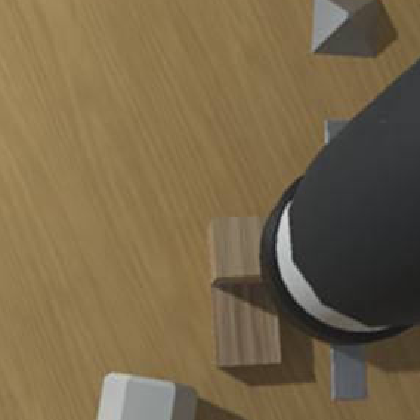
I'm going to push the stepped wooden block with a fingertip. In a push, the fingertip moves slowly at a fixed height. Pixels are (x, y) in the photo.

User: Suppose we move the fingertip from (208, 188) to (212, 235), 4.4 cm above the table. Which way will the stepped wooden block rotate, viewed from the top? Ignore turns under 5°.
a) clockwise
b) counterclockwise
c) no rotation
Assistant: b
